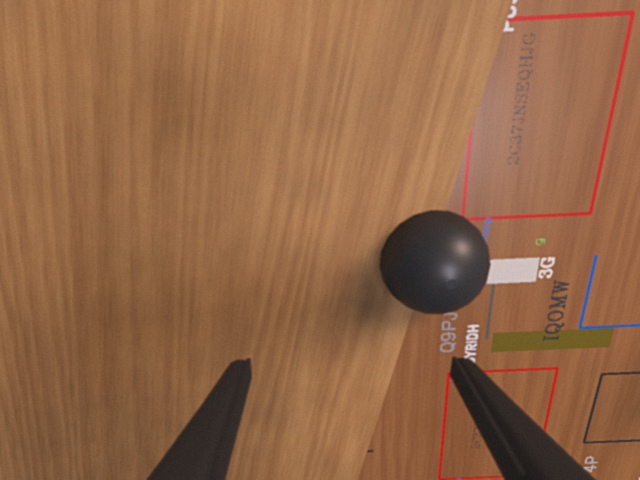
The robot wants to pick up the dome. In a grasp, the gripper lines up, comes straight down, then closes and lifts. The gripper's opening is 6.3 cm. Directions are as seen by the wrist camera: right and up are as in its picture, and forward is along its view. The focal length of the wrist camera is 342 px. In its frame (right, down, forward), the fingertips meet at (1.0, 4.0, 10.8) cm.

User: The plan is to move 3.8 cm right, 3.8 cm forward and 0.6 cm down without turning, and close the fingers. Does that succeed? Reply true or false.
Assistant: false

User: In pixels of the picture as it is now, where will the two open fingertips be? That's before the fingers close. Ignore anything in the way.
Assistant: (358, 349) and (505, 348)

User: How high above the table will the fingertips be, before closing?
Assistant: 1.5 cm
